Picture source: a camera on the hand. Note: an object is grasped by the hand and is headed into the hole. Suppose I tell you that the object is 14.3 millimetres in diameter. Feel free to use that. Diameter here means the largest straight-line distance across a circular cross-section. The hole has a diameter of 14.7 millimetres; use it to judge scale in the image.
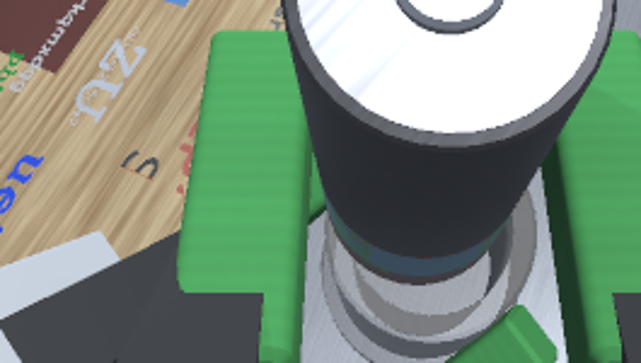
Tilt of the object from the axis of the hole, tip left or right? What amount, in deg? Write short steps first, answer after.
Tip at [416, 190]
30 mm back along its center line: [430, 96]
If it were straight, that would be at [430, 96]
The difference has a component of 0.0 px left
At about 17.62 px/mm, that's 0.0 / 17.62 = 0.0 mm
Its rear end leans asin(0.0 / 30) = 0° that way
So: 0 degrees
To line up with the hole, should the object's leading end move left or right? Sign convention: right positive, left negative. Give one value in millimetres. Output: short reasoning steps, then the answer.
Tip at [416, 190], hole at [431, 227]
Gap along the axis ≈ 14.7 mm
Pushed straight in, it lands at [411, 219]
Its miss has a component of 19.1 px left
Scale that way ≈ 11.21 px/mm
Offset = 19.1 / 11.21 = 1.7 mm
So: 1.7
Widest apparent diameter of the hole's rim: 171 px
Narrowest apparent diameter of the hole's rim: 164 px
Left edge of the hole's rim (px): [348, 227]
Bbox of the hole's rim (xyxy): [349, 144, 513, 314]
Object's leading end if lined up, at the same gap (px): [438, 199]
